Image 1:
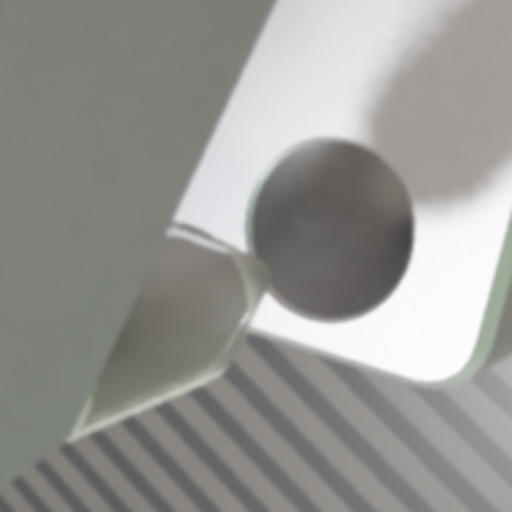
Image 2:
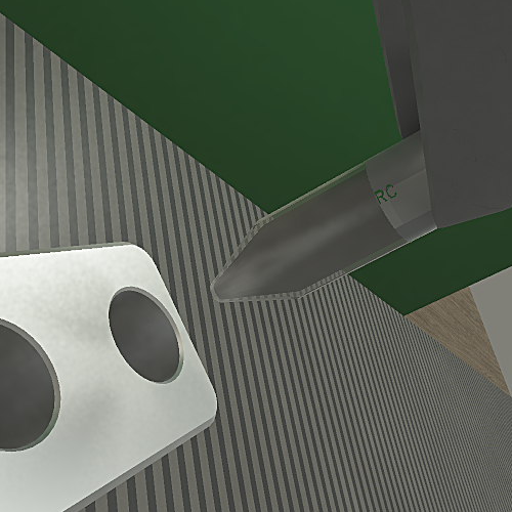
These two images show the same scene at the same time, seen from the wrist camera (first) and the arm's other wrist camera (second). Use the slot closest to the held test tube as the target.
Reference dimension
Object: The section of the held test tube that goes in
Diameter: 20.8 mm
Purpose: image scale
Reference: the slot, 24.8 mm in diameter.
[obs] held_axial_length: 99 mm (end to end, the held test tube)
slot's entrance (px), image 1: [326, 232]
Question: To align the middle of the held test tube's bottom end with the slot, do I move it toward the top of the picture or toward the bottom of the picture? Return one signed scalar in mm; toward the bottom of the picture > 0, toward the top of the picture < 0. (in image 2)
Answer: 1.5
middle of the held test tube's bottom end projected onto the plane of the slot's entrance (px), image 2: [149, 327]
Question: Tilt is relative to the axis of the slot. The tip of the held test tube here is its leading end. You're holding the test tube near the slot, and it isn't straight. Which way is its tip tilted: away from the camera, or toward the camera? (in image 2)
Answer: away
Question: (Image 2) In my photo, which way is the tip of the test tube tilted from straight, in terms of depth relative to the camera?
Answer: Away from the camera
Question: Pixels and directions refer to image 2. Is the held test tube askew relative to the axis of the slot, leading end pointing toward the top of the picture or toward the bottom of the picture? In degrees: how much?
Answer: down, 1°
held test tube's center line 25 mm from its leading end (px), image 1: [144, 316]
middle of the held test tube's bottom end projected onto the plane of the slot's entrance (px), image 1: [334, 245]
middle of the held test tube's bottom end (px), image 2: [217, 292]
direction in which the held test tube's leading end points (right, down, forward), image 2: [-0.86, 0.44, 0.25]
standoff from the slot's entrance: 20.9 mm
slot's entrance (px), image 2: [148, 334]
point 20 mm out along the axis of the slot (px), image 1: [247, 261]
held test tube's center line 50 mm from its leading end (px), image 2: [393, 198]
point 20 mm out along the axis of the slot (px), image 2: [214, 301]
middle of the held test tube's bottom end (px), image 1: [253, 277]
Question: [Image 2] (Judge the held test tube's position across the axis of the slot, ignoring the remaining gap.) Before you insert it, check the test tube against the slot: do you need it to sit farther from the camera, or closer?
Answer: Closer
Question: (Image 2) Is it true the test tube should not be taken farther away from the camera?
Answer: Yes
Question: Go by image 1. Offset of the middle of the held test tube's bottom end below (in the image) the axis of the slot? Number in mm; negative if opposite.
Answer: 2.2
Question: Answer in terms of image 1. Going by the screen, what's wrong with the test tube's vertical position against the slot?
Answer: It's low
